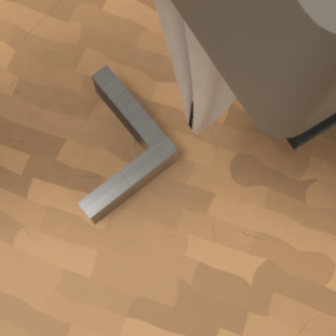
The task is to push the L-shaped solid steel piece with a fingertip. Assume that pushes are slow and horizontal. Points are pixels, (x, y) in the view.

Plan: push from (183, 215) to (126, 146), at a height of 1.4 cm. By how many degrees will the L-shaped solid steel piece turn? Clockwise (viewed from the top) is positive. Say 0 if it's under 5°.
0
